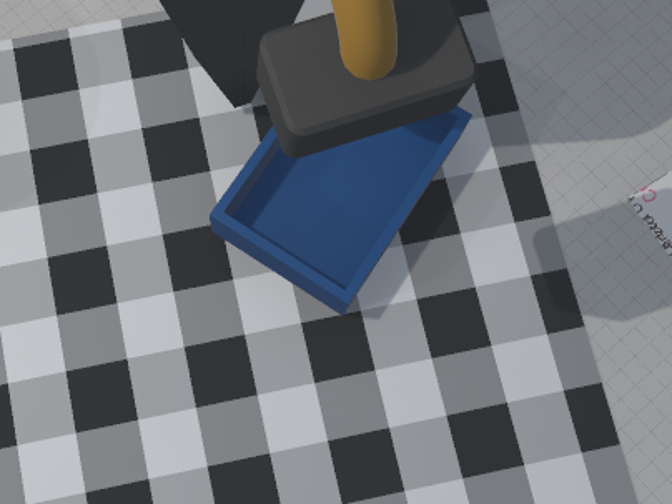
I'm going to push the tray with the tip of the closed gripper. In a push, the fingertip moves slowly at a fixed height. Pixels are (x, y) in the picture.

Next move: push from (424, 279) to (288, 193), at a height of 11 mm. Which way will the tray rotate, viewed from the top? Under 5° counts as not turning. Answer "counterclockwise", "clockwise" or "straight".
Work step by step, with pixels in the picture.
In the picture, it goes mostly left.
The center of mass is at (339, 176).
The push's line passes below the center of mass.
Pushing left, below the center of mass, turns it clockwise.
Answer: clockwise
